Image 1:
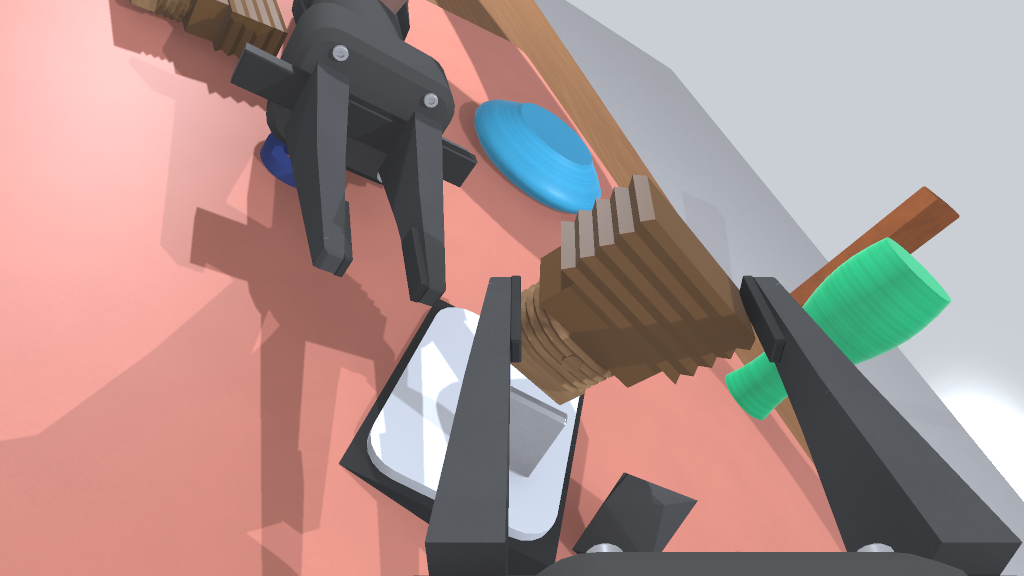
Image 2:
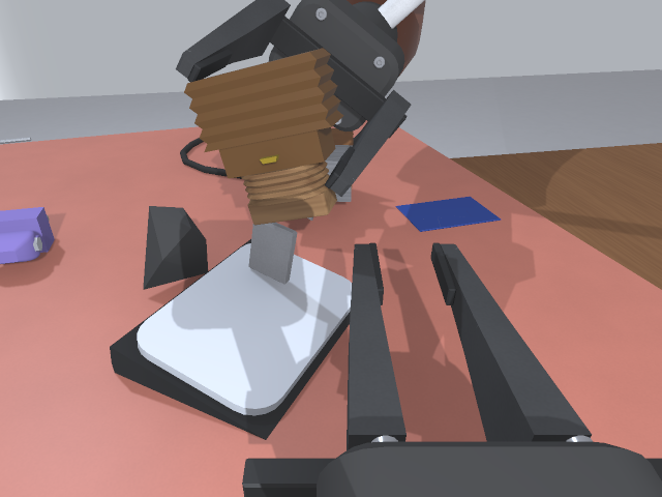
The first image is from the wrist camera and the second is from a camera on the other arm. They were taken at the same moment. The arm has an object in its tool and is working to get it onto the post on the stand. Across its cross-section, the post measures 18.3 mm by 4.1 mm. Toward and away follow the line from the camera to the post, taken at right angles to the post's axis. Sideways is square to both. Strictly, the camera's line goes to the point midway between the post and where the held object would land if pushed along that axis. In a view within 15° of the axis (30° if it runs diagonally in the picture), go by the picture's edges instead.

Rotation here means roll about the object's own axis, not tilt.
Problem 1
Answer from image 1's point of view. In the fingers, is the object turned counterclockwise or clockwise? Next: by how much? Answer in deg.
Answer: clockwise, 4°
